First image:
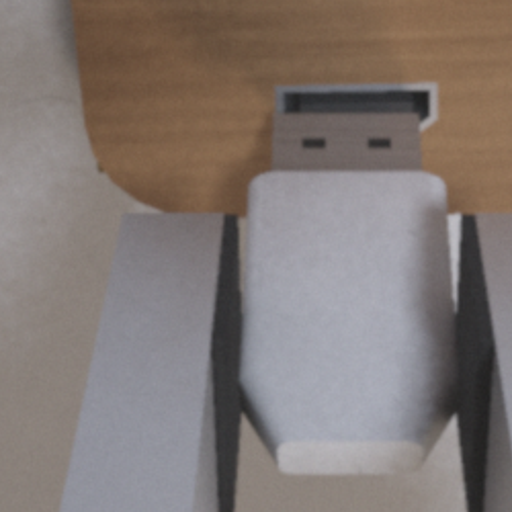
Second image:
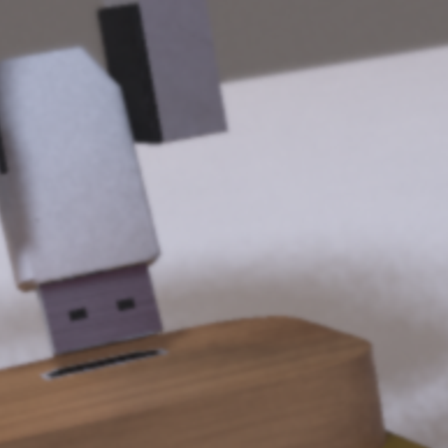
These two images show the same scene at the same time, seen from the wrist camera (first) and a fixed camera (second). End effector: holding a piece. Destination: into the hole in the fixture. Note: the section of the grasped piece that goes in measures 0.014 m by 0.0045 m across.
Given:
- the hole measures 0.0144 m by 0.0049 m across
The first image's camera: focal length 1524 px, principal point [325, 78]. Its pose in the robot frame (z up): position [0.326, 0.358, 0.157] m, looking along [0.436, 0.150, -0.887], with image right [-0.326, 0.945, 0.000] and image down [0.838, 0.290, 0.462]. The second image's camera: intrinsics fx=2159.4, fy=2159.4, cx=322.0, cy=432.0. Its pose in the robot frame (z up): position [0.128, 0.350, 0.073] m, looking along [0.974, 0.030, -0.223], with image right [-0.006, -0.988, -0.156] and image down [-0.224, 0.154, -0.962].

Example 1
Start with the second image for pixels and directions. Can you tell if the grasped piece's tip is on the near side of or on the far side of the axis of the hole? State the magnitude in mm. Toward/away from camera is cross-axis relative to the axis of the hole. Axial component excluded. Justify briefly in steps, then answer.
The second image: tip at [106, 345], hole at [102, 363]
The first image: tip at [346, 127], hole at [356, 112]
Let g be the gap along the axis, d the offset away from the second image's camera, and s the offset to the right in the second image
s ≈ 0.9 mm
In the second image it looks 2.1 mm out along the axis: 0.98 g + 0.17 d = 2.1
In the first image it looks 1.4 mm out along the axis: 0.48 g + 0.85 d - 0.22 s = 1.4
Solving: g = 2.0 mm, d = 0.7 mm
Answer: 0.7 mm to the far side
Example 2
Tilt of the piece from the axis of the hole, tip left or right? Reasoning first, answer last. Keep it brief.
Tip at [106, 345]
30 mm back along its center line: [50, 113]
If it were straight, that would be at [62, 106]
The difference has a component of 13.4 px left
At about 8.13 px/mm, that's 13.4 / 8.13 = 1.6 mm
Its rear end leans asin(1.6 / 30) = 3° that way, so its tip points right
Answer: right
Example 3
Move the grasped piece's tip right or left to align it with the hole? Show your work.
Tip at [106, 345], hole at [102, 363]
Gap along the axis ≈ 2.0 mm
Pushed straight in, it lands at [109, 360]
Its miss has a component of 7.3 px right
Scale that way ≈ 8.04 px/mm
Offset = 7.3 / 8.04 = 0.9 mm
Answer: left
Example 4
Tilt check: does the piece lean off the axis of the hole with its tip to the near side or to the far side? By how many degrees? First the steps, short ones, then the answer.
If it were straight, the piece would be seen about 80° from end-on
It's seen about 96° from end-on
Its rear end leans 96 - 80 = 16° to the far side, so its tip points to the near side
Answer: 16° to the near side
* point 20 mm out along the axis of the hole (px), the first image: [360, 223]
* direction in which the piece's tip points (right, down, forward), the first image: [0.00, -0.69, 0.73]
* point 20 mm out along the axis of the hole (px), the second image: [73, 205]
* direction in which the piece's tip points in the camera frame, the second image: [0.24, 0.97, -0.04]
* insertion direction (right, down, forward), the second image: [0.16, 0.96, 0.22]
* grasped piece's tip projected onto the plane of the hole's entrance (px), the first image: [345, 118]
